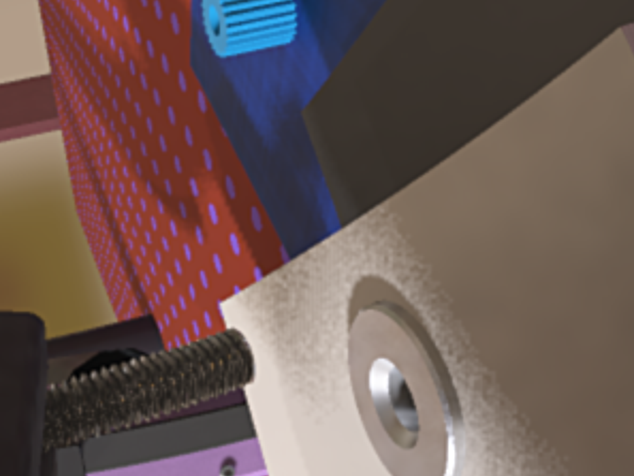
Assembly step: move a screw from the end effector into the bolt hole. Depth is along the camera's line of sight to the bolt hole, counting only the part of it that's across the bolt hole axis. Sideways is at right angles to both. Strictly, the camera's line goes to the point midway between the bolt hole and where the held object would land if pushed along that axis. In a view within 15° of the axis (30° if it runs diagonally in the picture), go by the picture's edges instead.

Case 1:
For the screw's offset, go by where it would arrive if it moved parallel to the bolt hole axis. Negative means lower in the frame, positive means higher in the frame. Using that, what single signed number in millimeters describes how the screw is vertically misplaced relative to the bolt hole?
+9.4 mm

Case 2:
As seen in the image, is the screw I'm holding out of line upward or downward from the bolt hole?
upward

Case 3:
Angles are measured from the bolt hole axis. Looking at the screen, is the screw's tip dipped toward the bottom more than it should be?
No

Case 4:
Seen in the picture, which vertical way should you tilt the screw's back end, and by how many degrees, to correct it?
Up, 4°

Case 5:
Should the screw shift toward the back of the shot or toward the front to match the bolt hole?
Toward the front

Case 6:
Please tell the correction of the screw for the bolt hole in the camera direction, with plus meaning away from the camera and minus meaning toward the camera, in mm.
-2.6 mm

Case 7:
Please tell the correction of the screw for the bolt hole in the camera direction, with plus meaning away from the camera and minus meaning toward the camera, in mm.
-2.6 mm

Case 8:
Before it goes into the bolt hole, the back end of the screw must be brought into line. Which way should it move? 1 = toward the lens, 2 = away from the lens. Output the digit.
2
